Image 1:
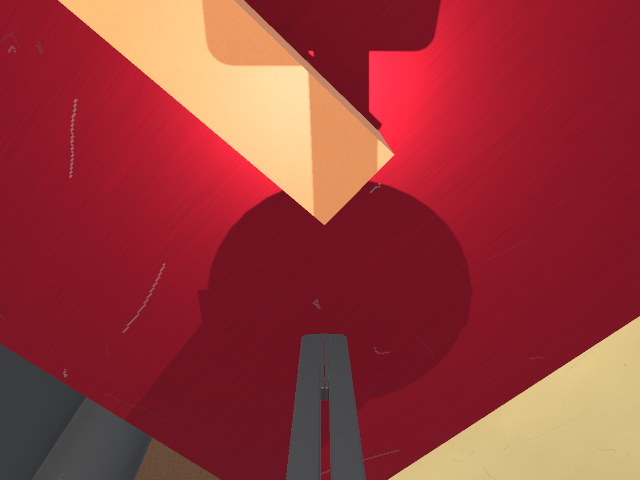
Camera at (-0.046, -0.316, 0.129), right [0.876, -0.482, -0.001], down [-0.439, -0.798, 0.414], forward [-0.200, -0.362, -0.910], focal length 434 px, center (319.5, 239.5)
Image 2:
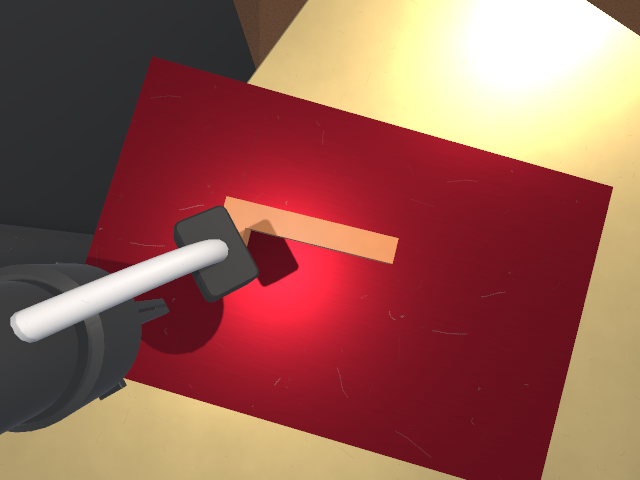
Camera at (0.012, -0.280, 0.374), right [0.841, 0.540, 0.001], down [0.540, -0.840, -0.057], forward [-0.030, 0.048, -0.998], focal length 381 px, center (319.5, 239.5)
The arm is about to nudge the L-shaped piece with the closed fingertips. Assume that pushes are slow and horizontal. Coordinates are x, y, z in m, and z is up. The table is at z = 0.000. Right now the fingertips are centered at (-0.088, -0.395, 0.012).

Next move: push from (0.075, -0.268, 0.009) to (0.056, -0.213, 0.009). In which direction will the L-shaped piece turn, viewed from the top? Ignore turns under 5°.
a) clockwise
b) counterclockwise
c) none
b
